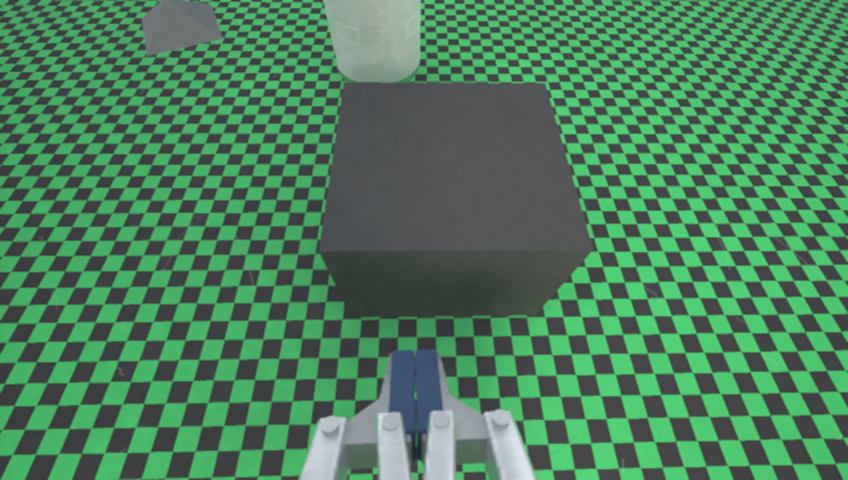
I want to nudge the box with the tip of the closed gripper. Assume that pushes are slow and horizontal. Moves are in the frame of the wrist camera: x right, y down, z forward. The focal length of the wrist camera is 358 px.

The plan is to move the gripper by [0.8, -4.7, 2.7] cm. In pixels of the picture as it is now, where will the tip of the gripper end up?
[435, 225]

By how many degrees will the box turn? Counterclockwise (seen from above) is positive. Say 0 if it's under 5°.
0

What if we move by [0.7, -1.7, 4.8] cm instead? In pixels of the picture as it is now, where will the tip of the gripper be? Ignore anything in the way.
[433, 290]
